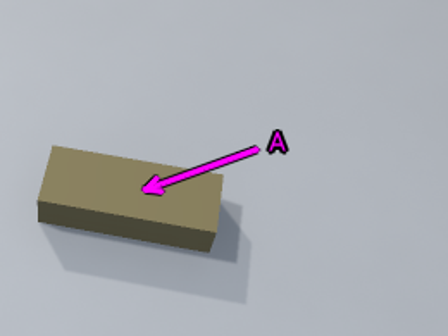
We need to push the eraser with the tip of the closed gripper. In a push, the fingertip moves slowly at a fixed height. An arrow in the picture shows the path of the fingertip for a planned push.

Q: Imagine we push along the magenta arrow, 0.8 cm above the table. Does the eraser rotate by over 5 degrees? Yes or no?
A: Yes
